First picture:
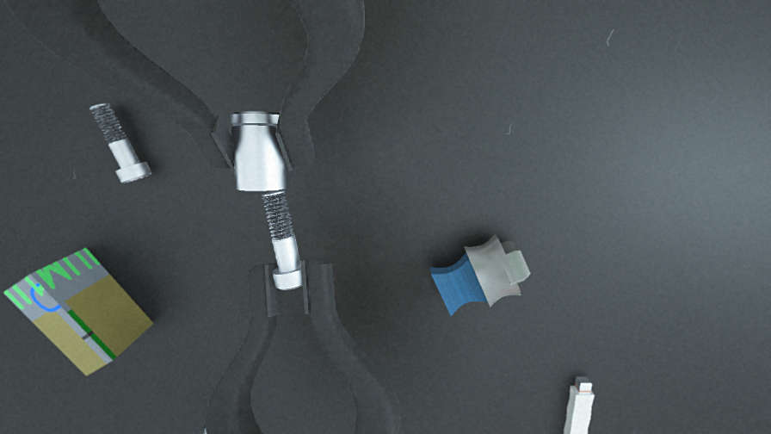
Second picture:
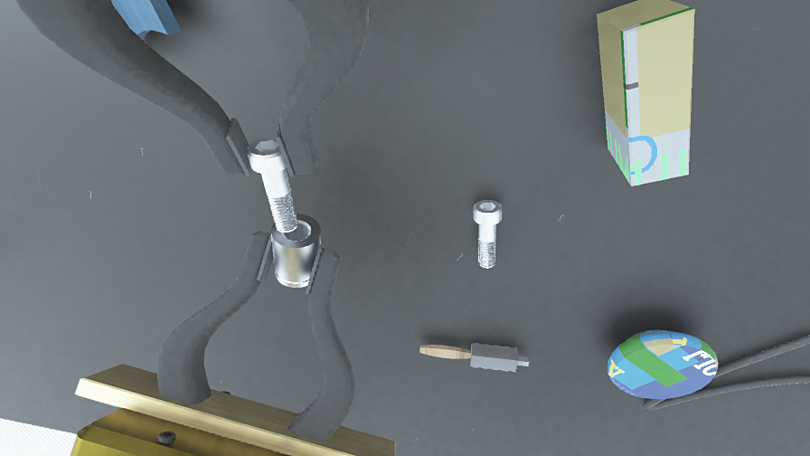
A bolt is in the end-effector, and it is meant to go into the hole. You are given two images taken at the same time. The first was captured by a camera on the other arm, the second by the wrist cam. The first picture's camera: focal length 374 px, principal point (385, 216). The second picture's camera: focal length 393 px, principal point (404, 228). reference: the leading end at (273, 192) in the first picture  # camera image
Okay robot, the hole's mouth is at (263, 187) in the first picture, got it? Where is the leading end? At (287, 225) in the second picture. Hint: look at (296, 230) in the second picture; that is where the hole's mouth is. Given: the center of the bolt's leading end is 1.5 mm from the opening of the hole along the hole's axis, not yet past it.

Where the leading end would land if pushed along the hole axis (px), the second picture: (287, 228)

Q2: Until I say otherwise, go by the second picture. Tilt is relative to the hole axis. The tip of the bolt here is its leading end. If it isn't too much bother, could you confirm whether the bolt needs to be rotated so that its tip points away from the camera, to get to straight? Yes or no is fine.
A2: Yes

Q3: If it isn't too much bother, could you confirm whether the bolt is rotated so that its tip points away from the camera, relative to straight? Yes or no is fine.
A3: No

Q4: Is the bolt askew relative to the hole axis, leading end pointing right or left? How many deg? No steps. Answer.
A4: Right, 8.5°

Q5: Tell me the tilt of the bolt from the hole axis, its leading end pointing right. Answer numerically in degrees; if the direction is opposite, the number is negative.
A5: 8.5
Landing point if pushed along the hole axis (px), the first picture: (272, 187)
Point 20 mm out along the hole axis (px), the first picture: (267, 245)
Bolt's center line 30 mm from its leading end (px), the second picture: (269, 153)
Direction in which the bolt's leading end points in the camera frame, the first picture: [-0.17, -0.97, -0.19]
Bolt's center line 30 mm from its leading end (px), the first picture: (292, 276)
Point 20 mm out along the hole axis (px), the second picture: (295, 188)
